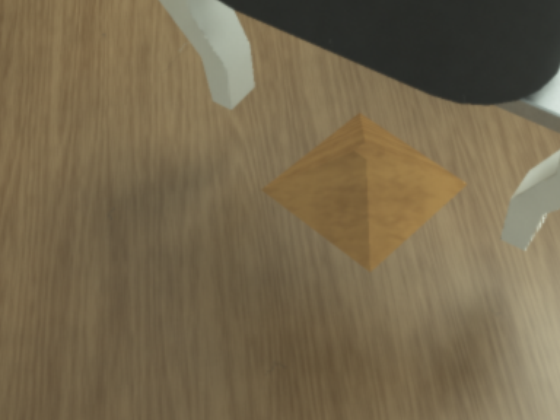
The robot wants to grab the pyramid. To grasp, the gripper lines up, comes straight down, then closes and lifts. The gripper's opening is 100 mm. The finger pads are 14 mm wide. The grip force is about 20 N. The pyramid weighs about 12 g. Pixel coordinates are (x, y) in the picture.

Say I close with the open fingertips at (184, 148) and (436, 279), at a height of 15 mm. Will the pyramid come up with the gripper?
No.
